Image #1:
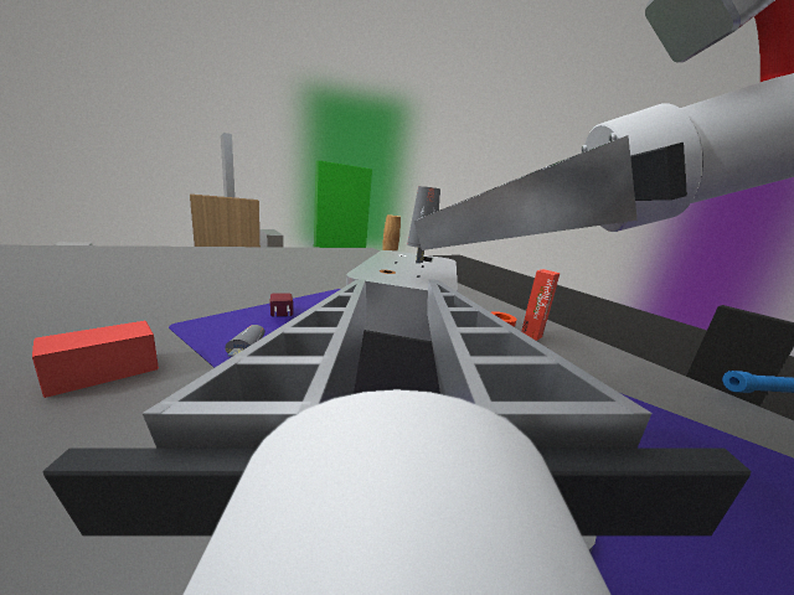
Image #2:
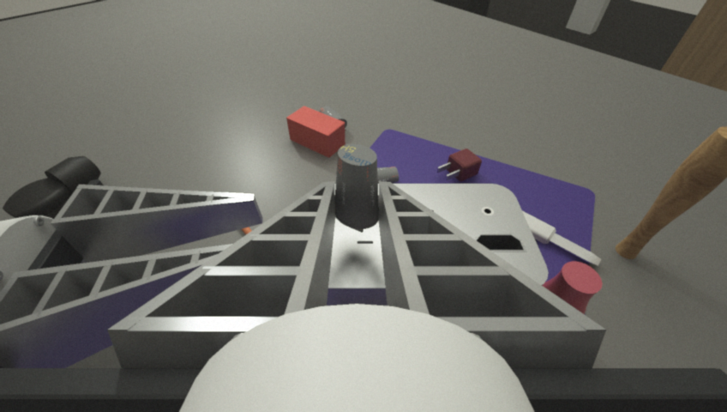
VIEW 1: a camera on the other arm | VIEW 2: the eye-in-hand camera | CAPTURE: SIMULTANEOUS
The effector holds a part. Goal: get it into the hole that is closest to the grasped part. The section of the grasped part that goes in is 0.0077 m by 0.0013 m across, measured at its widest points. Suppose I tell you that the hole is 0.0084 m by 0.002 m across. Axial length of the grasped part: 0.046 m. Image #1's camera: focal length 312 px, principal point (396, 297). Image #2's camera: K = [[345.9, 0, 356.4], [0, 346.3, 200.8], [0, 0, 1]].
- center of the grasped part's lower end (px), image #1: (419, 262)
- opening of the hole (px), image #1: (418, 276)
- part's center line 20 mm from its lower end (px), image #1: (423, 231)
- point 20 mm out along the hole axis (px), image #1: (422, 246)
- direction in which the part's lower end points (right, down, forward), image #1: [-0.11, 0.95, 0.30]
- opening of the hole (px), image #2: (365, 242)
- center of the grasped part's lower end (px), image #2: (356, 229)
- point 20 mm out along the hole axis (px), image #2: (365, 216)
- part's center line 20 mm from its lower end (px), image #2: (356, 200)
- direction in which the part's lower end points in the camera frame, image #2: [-0.01, 0.69, 0.72]
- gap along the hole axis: 10 mm
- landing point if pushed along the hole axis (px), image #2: (356, 241)
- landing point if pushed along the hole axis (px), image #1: (417, 277)

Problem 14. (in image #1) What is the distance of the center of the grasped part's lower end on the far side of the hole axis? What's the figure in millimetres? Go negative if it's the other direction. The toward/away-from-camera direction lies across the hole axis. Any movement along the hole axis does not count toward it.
-4

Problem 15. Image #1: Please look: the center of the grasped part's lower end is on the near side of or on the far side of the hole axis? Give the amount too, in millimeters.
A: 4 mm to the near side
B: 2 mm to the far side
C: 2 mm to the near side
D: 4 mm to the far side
A

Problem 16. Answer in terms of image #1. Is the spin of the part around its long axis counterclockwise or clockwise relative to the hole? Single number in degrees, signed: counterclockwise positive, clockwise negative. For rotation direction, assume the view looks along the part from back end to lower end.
-27.1

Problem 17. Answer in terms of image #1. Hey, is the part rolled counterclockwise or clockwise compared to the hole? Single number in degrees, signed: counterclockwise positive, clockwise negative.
-27.1

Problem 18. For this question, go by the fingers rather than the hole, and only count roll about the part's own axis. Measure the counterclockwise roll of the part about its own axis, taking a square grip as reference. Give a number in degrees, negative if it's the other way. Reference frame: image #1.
-27.1
